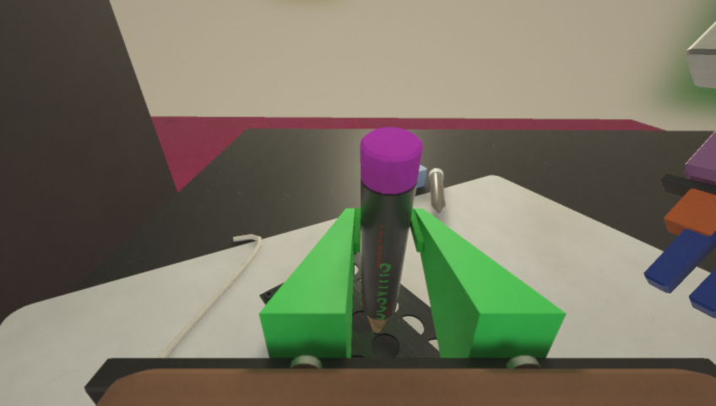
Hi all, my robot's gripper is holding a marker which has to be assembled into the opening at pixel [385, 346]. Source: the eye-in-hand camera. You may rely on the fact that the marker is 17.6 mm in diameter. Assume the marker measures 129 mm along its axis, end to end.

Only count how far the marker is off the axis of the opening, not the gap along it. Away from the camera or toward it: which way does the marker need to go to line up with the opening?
away

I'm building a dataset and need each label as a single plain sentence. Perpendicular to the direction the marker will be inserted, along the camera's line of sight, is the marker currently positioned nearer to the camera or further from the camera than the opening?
It is positioned nearer to the camera.

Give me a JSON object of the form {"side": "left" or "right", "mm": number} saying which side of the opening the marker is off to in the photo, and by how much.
{"side": "left", "mm": 6.1}

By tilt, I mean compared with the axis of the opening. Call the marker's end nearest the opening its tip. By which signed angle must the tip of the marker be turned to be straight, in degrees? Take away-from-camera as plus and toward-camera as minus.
-12.3°

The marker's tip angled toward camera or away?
away
